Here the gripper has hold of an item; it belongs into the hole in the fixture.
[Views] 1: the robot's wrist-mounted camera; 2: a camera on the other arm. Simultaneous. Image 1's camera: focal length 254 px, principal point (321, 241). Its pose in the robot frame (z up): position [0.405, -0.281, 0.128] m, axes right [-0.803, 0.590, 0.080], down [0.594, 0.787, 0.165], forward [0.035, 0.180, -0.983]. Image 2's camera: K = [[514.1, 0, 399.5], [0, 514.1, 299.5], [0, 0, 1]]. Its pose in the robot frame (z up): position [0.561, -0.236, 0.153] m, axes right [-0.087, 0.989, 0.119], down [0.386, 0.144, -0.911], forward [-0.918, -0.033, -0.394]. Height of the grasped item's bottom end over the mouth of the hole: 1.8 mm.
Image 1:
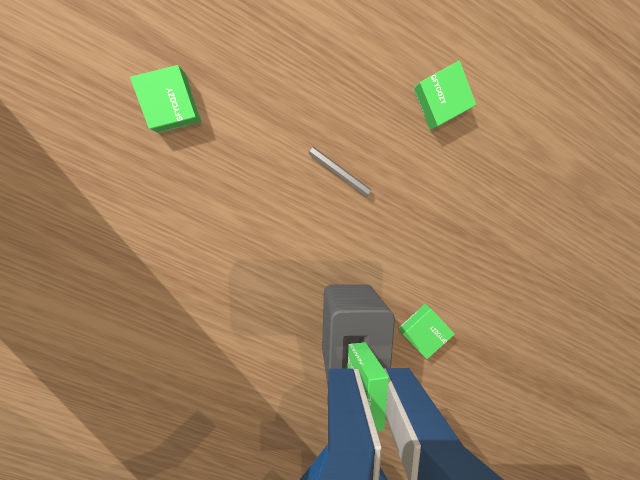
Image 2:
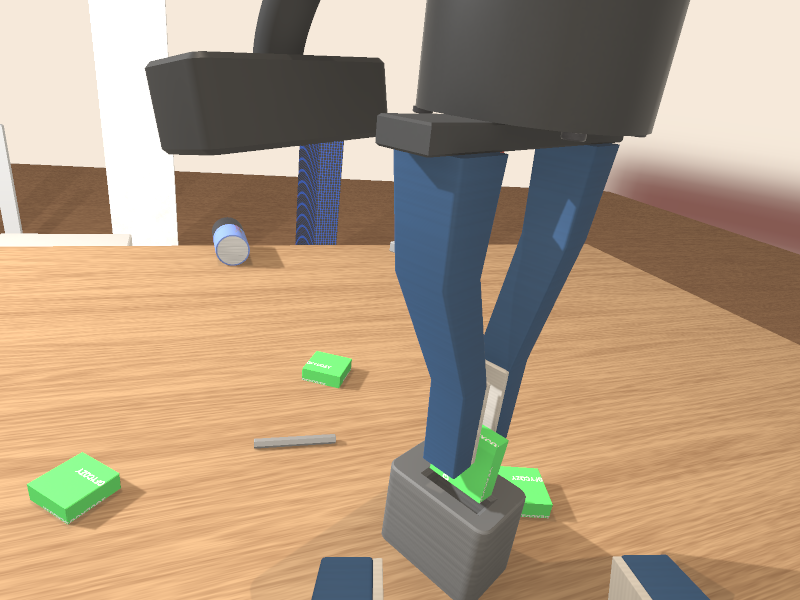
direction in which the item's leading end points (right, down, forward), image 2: [-0.21, 0.93, 0.30]
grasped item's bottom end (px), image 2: (459, 481)
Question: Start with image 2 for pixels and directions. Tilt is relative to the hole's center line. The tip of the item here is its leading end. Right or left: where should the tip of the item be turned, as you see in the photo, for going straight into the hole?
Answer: right
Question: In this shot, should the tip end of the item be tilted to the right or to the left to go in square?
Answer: It should be tilted to the right.
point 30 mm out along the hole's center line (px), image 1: (375, 424)
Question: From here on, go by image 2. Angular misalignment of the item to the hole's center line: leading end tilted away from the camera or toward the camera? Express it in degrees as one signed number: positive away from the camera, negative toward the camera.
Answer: -6
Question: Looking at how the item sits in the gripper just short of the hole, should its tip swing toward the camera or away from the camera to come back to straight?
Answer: Its tip should swing 6° away from the camera.
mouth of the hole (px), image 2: (458, 485)
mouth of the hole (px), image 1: (355, 362)
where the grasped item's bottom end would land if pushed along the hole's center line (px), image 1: (354, 362)
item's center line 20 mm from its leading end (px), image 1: (375, 403)
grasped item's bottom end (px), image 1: (355, 365)
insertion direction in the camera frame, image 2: [-0.12, 0.91, 0.39]
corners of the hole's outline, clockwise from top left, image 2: (427, 473), (441, 463), (491, 498), (477, 510)
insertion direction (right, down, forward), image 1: [-0.08, -0.17, 0.98]
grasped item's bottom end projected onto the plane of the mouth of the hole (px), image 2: (458, 486)
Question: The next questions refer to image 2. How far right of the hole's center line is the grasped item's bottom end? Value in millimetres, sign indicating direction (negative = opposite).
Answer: +0.1
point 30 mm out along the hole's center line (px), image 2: (474, 410)
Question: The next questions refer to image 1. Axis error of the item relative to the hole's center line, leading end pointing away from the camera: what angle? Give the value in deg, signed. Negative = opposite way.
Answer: -3
